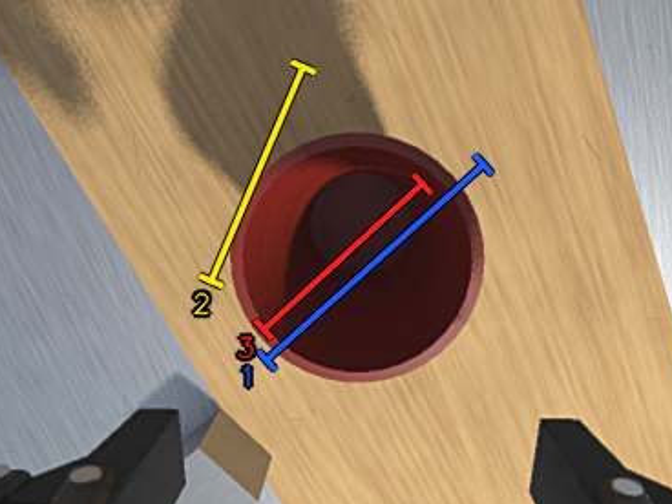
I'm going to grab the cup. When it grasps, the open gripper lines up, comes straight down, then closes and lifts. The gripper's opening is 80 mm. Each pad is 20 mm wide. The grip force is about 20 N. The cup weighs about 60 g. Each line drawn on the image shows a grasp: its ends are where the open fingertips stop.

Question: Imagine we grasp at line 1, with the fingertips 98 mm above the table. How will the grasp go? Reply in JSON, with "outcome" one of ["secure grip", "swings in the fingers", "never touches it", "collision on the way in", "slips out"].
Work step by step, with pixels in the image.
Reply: Open fingertips: (266, 360) and (483, 164)
Way in: clear.
Between the pads: nothing. They close 8 mm short of it.
Answer: {"outcome": "never touches it"}
